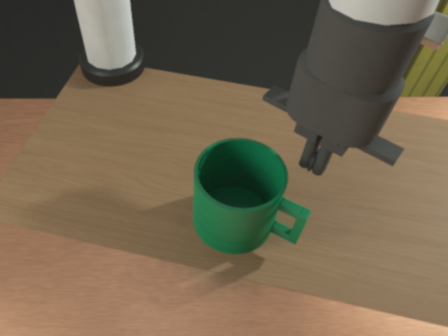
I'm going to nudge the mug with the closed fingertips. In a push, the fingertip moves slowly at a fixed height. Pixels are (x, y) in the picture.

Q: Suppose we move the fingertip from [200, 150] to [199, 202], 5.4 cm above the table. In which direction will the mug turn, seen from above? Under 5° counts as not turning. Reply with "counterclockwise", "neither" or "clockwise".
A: counterclockwise
